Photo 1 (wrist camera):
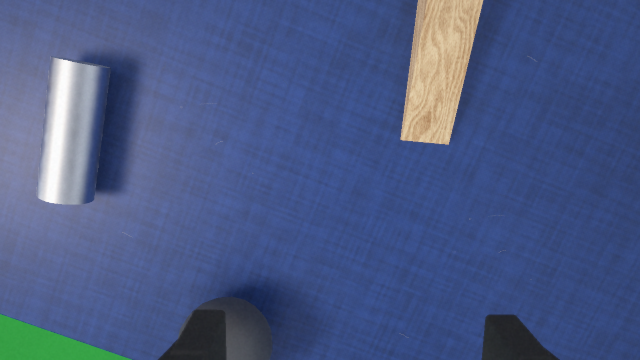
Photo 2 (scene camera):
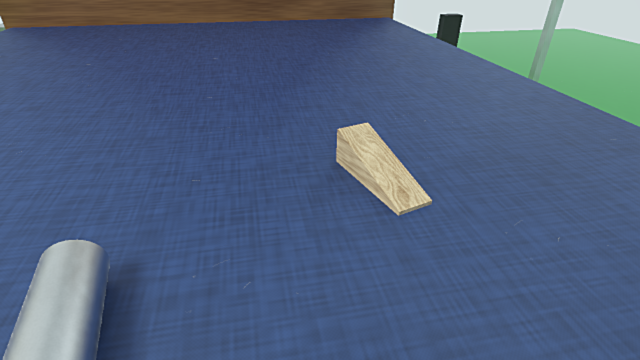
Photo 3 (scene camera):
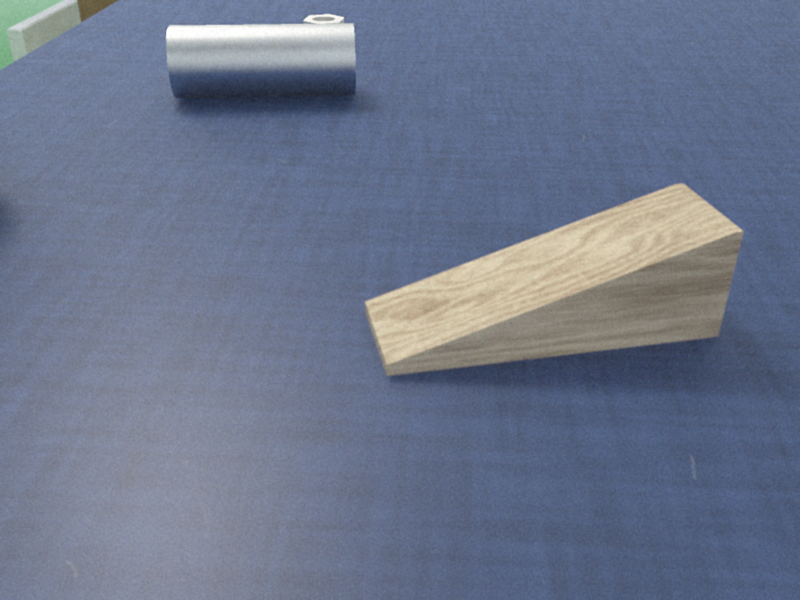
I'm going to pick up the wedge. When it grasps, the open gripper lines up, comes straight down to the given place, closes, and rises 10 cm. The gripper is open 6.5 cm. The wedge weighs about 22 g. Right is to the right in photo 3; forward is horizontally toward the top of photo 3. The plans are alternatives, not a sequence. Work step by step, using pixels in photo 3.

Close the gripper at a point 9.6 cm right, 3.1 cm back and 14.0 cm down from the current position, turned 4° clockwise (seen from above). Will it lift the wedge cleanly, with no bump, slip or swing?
Open fingertips: (541, 169) and (655, 292)
Their height above the table: 2.7 cm
Way in: clear.
Between the pads: nothing. They close 0.6 cm short of it.
Answer: No

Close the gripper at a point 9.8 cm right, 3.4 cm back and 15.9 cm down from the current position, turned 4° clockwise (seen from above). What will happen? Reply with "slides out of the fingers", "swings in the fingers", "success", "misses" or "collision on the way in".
Open fingertips: (541, 237) and (650, 375)
Their height above the table: 0.9 cm
Way in: clear.
The fingers overlap it by 1.3 cm from their tips.
Width at the pads: 2.7 cm
Once gripped, the pads press on it head-on.
Weight: about 22 g
Center of mass: (584, 285), 0.0 cm horizontally from the middle of where it's gripped
The pads can hold that.
Answer: success

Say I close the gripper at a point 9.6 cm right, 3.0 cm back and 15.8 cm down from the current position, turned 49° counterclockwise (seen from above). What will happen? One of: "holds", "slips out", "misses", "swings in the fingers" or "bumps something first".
Open fingertips: (454, 261) and (717, 319)
Their height above the table: 0.9 cm
Way in: a finger hits the wedge at (740, 235).
Answer: bumps something first
